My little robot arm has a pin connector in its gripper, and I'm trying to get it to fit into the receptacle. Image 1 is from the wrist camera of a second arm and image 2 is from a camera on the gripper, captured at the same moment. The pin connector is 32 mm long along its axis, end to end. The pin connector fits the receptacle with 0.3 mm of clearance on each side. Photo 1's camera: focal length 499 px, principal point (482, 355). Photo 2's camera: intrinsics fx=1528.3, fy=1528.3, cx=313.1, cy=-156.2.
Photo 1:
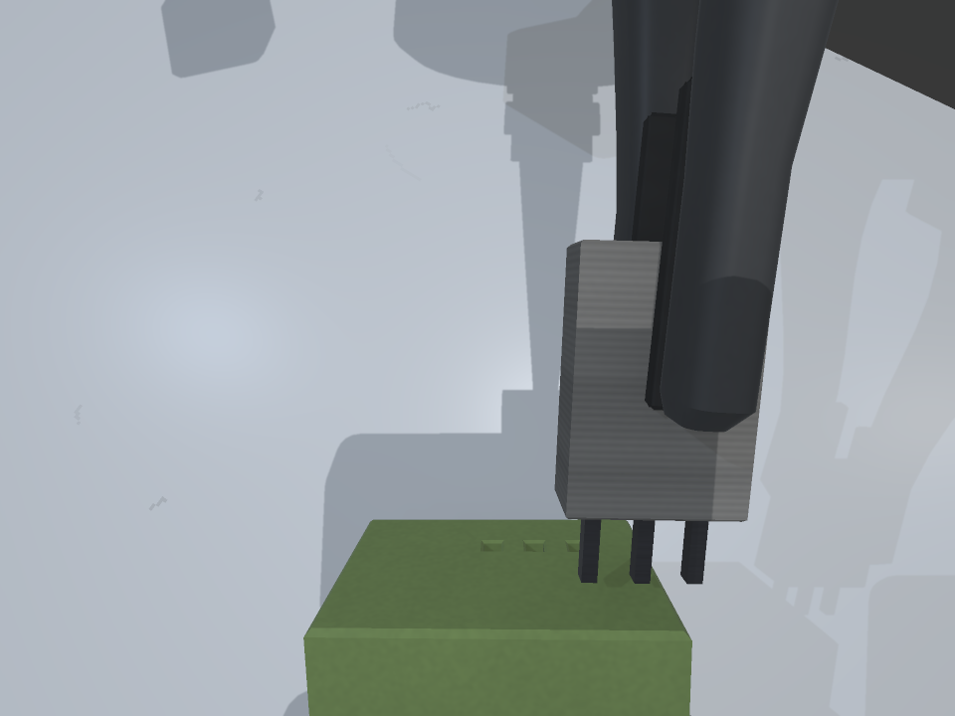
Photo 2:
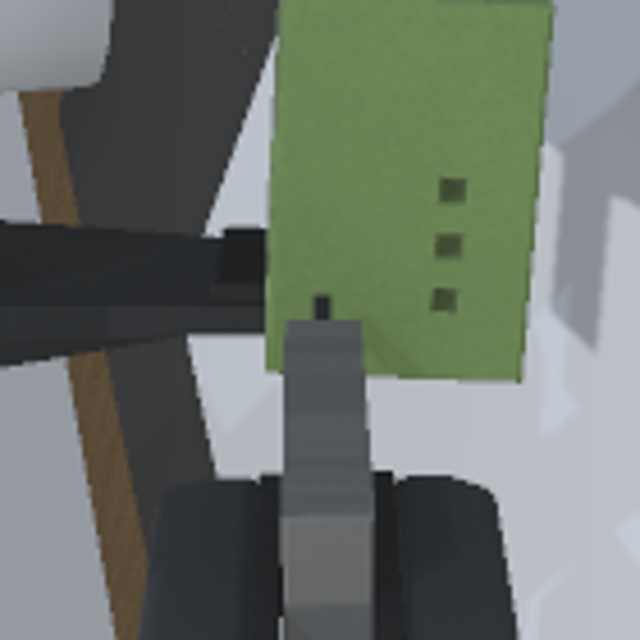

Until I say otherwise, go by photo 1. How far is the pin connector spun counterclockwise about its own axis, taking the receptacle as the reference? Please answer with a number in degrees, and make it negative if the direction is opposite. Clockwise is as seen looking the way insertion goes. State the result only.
4

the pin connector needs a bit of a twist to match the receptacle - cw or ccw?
cw

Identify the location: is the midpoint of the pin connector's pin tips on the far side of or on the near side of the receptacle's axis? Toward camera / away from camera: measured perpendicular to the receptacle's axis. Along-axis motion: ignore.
near side

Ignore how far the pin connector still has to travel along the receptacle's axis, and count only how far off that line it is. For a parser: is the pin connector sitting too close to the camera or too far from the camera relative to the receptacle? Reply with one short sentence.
It is too close to the camera.

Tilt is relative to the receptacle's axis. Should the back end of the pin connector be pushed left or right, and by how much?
Left, 3°

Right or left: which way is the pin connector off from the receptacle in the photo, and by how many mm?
Right, 11.0 mm

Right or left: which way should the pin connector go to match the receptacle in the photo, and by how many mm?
Left, 11.0 mm
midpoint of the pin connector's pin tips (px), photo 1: (639, 578)
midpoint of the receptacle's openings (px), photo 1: (534, 545)
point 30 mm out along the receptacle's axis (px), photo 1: (532, 292)
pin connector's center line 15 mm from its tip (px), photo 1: (651, 428)
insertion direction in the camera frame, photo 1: [0.02, 0.99, 0.13]
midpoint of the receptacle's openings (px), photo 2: (450, 247)
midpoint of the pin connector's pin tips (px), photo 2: (322, 357)
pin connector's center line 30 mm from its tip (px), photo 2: (328, 607)
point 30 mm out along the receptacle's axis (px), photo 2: (499, 445)
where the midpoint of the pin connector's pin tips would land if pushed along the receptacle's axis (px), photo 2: (321, 343)
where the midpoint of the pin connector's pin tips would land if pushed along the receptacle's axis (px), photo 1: (639, 601)

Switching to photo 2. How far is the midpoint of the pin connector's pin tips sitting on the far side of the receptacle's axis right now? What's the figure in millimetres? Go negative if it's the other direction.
7.1

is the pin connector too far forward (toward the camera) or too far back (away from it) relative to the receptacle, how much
too far back, 7.1 mm

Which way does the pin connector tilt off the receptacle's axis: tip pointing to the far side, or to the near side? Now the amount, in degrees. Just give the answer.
near side, 3°

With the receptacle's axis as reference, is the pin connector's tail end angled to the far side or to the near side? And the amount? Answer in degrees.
far side, 3°
